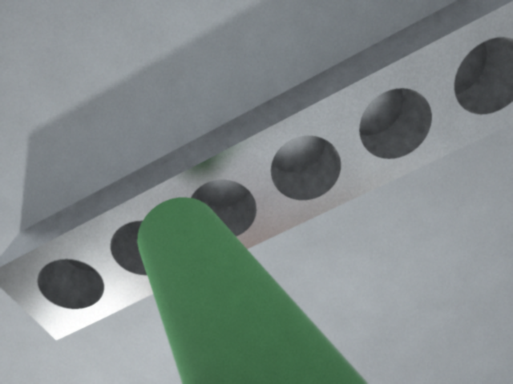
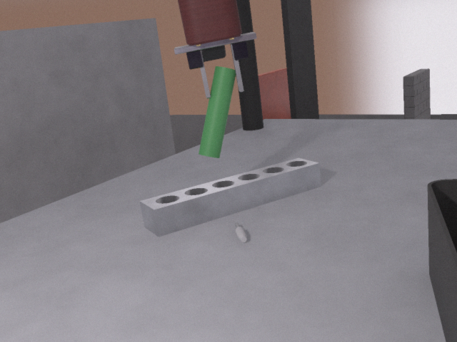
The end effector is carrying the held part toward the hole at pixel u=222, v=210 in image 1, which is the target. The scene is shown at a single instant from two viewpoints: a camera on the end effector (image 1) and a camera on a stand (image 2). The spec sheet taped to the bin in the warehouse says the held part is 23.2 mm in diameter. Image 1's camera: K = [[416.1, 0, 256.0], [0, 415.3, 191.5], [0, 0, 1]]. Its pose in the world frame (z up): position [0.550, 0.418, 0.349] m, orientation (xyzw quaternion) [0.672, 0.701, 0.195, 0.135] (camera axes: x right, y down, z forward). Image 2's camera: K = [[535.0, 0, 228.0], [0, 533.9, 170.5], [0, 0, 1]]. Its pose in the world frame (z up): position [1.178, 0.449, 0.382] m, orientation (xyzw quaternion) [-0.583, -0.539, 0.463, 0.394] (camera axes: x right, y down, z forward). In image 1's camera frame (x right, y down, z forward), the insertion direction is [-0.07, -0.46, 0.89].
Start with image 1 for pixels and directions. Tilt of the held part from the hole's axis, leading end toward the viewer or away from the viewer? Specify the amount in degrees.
Away, 12°

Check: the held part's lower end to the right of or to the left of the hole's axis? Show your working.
Leading end at (180, 236), hole at (222, 210)
Gap along the axis ≈ 30.7 mm
Pushed straight in, it lands at (188, 187)
Its miss has a component of 35.9 px to the left
Scale that way ≈ 2.87 px/mm
Offset = 35.9 / 2.87 = 12.5 mm
=> Left

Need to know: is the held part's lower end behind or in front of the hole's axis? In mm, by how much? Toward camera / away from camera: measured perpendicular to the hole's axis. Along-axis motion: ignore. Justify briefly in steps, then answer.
Image 1: leading end at (180, 236), hole at (222, 210)
Image 2: leading end at (209, 155), hole at (223, 184)
Let g be the gap along the axis, d the offset away from image 1's camera, and s the offset to the right in image 1
s ≈ -12.5 mm
In image 1 it looks 7.3 mm out along the axis: 0.49 g + 0.87 d + 0.07 s = 7.3
In image 2 it looks 32.1 mm out along the axis: 0.96 g - 0.28 d - 0.03 s = 32.1
Solving: g = 30.7 mm, d = -7.9 mm
=> In front, 7.9 mm
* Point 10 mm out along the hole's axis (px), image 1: (222, 225)
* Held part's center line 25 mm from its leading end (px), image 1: (204, 277)
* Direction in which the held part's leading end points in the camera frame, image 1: [-0.38, -0.28, 0.88]
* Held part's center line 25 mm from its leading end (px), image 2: (213, 133)
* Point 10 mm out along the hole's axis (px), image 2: (222, 175)
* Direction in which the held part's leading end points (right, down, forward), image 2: [-0.19, 0.98, 0.09]
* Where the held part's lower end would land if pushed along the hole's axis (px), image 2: (212, 182)

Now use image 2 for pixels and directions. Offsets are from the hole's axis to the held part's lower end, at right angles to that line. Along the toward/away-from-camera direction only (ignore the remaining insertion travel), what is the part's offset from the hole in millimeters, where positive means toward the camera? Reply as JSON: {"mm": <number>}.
{"mm": -9.6}

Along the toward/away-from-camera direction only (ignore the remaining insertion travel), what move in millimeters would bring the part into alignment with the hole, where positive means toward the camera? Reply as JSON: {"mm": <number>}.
{"mm": 9.6}
